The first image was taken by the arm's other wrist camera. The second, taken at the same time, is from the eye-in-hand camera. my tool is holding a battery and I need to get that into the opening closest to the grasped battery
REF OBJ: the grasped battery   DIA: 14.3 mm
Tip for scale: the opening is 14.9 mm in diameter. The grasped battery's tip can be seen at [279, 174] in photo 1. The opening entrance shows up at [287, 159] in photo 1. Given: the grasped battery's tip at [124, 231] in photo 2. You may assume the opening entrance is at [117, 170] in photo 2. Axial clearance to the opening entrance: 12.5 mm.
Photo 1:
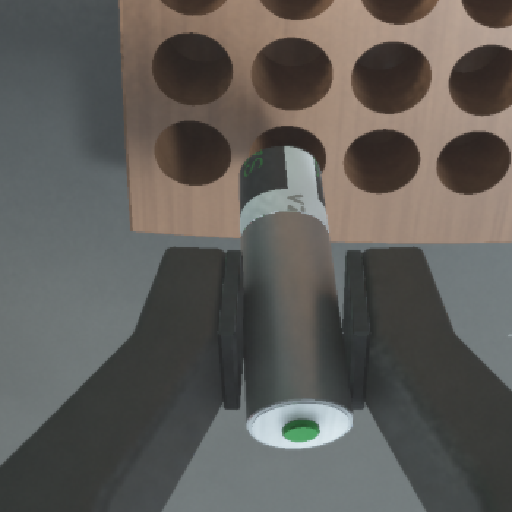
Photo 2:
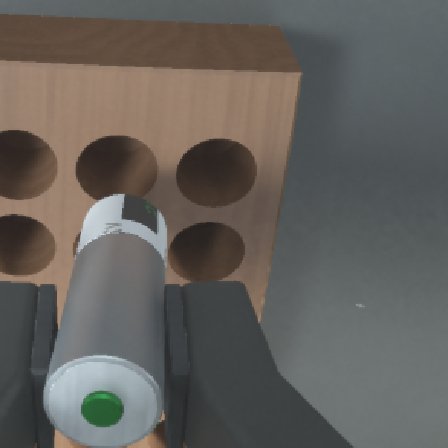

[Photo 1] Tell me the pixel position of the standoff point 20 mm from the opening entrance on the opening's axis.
[286, 221]

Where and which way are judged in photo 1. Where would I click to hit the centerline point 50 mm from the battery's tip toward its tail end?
[300, 426]

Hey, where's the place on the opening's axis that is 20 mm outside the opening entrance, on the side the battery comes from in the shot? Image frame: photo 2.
[117, 234]

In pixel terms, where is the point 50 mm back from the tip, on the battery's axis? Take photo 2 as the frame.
[102, 406]

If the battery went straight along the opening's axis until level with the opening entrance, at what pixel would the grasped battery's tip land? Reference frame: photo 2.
[123, 192]

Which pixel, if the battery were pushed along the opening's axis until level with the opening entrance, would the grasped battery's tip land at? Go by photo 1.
[280, 138]

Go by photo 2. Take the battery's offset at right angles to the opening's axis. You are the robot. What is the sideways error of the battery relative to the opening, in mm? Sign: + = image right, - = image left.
+1.1 mm

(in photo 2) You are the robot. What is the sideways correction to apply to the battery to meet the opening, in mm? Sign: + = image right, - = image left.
-1.1 mm

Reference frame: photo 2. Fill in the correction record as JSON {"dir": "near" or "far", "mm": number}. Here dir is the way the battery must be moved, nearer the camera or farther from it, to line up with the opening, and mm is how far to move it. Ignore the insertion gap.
{"dir": "near", "mm": 4.7}

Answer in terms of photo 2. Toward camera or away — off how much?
4.7 mm away from the camera.

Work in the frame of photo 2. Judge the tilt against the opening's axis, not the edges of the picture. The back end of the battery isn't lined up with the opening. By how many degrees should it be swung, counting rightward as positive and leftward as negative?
+4°

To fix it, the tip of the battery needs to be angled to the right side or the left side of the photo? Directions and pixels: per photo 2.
It needs to be angled to the left side.

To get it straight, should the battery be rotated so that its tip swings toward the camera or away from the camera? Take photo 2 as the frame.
Toward the camera

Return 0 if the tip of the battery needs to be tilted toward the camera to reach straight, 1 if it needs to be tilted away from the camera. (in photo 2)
0

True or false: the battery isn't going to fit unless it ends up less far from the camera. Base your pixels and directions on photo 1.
False
